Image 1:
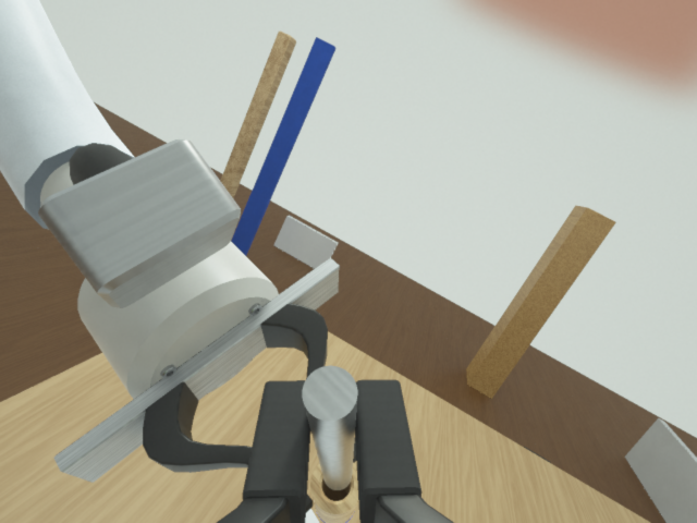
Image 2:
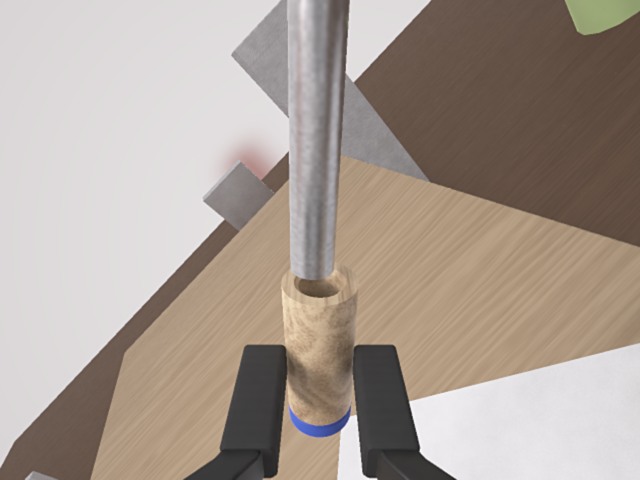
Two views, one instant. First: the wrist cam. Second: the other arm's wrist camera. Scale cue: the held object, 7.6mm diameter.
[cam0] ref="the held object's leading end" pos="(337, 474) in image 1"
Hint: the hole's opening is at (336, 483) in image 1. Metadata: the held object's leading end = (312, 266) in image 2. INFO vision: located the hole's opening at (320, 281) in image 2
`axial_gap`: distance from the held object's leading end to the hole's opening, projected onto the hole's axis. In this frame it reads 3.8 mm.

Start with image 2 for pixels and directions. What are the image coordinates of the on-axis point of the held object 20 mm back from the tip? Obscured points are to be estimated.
(315, 154)

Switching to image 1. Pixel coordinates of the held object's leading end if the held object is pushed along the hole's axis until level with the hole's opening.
(337, 476)

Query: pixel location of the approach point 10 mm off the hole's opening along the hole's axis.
(336, 477)

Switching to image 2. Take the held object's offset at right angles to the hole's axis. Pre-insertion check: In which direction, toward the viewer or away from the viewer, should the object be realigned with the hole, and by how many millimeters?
Away from the viewer, 1.0 mm

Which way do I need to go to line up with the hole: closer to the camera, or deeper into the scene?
Deeper into the scene.

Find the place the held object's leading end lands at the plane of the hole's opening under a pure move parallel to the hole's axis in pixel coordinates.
(312, 284)

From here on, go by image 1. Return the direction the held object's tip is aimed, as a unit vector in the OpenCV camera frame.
[-0.01, 0.59, 0.81]

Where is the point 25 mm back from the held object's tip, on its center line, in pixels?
(335, 454)

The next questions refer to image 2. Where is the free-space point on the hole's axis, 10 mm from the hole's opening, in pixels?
(320, 232)
